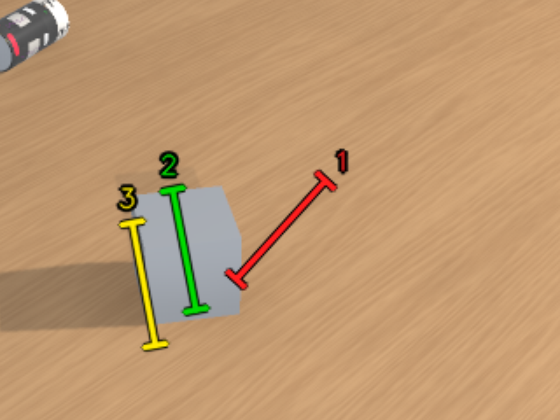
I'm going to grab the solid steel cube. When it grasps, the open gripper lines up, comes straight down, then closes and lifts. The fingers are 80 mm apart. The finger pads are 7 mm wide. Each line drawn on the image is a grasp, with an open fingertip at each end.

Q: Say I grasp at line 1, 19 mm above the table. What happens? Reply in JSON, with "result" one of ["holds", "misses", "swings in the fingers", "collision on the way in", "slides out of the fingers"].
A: {"result": "collision on the way in"}
